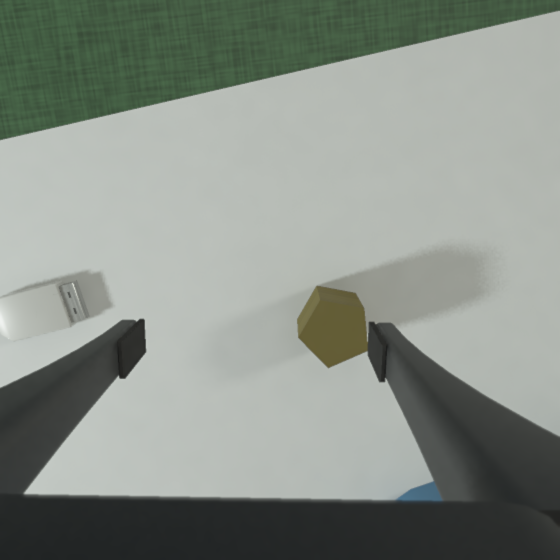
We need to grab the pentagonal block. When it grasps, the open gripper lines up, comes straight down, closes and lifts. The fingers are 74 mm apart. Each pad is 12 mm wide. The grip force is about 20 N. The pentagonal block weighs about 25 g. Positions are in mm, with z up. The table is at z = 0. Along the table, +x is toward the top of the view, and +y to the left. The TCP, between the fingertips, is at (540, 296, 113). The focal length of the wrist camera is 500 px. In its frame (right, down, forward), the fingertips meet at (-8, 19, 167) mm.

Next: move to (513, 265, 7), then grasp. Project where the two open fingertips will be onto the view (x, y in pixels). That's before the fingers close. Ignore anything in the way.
(259, 320) and (393, 322)

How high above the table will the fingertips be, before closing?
7 mm

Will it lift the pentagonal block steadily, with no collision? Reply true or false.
true

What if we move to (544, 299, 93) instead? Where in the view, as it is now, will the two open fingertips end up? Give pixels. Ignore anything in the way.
(151, 308) and (351, 310)

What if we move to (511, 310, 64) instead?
(149, 362) and (317, 364)

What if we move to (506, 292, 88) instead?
(177, 396) and (364, 398)

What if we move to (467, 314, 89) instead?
(129, 486) and (308, 489)
